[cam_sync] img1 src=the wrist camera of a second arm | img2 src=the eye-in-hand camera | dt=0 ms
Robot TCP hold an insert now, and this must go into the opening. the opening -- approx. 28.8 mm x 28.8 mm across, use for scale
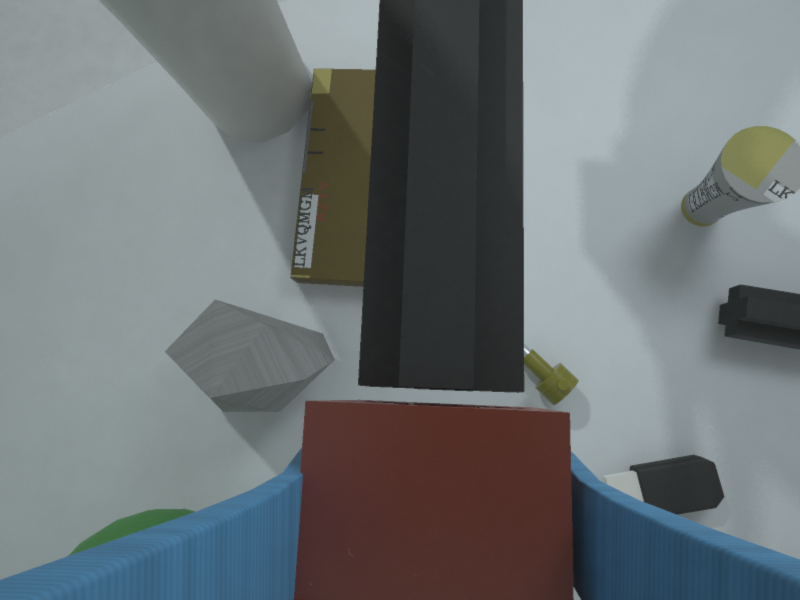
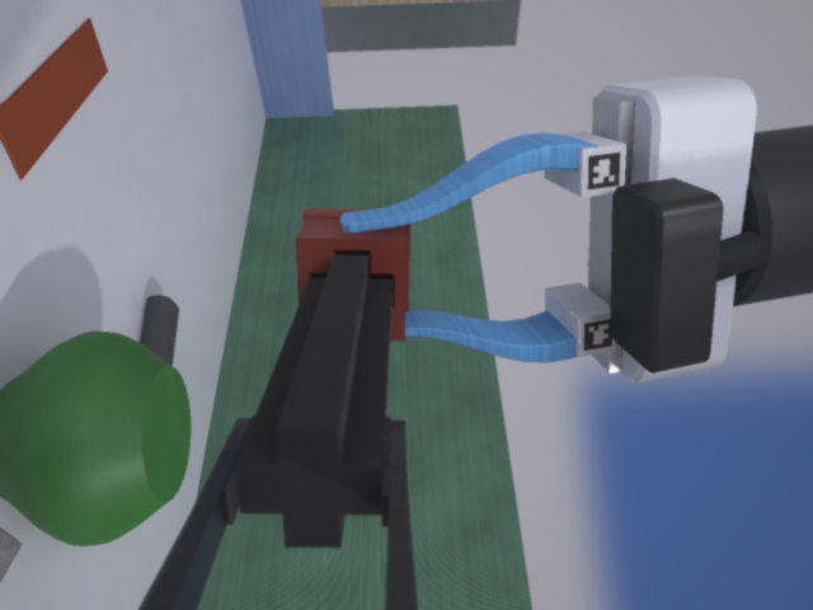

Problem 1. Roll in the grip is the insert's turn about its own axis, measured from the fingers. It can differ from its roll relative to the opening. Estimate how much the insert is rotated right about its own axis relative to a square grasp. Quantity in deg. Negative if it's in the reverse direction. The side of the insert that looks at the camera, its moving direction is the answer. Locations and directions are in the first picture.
0
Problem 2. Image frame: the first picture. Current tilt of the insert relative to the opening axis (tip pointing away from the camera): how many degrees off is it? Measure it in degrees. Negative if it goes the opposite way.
0
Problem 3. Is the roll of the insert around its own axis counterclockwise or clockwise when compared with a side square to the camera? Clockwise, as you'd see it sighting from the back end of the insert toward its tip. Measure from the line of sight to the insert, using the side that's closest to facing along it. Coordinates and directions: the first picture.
Clockwise
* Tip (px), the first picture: (441, 389)
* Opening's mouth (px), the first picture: (440, 404)
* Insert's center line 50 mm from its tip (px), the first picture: (447, 136)
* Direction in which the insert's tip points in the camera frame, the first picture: [-0.04, 0.98, -0.19]
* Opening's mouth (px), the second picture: (351, 291)
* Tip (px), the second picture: (351, 294)
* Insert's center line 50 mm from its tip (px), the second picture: (337, 358)
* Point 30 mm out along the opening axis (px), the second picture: (344, 325)
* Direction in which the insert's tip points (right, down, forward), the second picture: [0.00, -0.38, 0.93]
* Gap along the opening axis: 3 mm
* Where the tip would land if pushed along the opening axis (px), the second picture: (351, 291)
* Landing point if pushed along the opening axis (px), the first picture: (440, 404)
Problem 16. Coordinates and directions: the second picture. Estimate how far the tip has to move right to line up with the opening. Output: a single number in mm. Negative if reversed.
0
